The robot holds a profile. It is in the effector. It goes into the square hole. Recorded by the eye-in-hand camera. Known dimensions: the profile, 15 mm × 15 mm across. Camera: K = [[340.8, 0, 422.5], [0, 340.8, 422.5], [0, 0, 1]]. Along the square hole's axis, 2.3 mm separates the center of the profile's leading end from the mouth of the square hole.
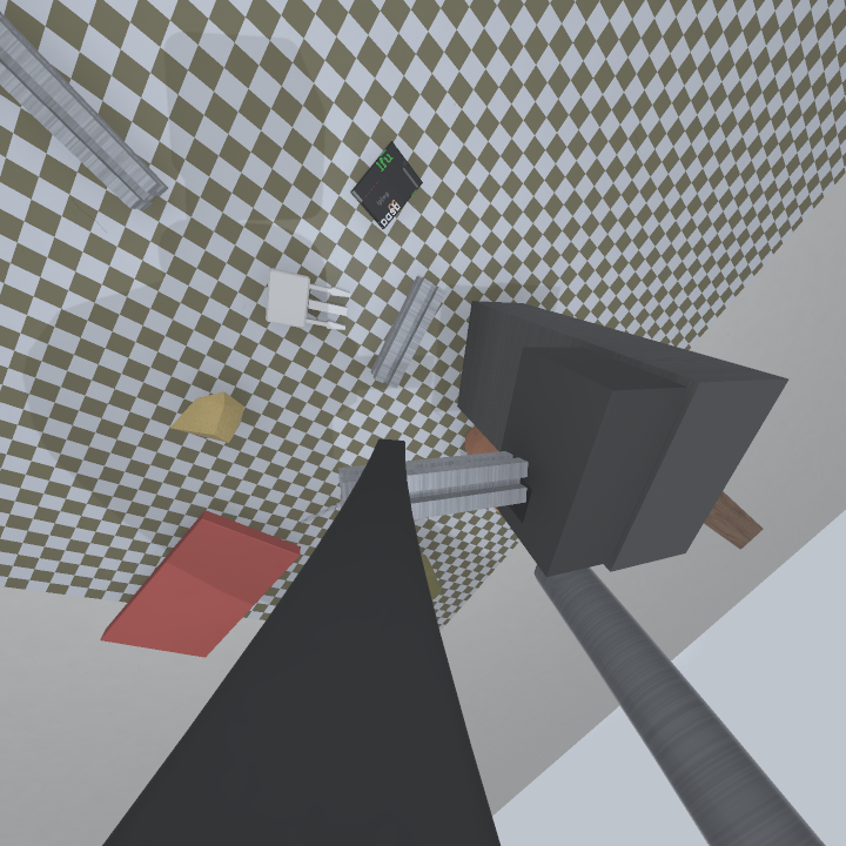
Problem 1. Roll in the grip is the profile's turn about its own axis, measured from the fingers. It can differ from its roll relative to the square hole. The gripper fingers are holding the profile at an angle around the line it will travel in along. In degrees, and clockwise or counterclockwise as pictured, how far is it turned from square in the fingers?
17 degrees, counterclockwise
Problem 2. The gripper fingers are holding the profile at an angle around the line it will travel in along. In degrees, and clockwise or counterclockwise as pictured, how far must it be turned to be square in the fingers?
17 degrees, clockwise
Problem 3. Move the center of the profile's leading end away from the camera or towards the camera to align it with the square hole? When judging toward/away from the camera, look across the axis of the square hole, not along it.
Away
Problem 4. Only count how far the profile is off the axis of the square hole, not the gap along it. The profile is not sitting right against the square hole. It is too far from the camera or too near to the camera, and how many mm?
Too near to the camera, by 6 mm.
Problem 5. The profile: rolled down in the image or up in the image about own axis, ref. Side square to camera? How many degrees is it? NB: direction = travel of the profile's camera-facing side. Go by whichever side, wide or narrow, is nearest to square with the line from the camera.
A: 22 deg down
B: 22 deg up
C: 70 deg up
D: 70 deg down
A
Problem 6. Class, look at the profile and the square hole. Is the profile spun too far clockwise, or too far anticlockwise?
anticlockwise
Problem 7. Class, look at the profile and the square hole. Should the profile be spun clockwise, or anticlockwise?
clockwise
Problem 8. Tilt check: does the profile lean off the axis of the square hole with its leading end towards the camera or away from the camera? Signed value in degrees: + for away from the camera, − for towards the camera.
0
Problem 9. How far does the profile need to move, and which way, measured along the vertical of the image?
7 mm toward the bottom
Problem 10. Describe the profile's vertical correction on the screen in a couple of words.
Move it down
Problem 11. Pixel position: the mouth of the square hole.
(515, 493)
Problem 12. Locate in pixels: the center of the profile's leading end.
(515, 475)
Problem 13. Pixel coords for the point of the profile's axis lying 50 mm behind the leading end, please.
(382, 492)
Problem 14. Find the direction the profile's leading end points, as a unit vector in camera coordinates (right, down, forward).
[0.95, -0.06, 0.30]
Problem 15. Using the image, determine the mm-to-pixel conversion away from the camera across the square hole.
1.4
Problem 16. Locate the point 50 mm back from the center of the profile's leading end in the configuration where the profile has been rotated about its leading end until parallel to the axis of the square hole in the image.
(382, 492)
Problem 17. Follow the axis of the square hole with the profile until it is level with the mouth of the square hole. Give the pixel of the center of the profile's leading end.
(520, 474)
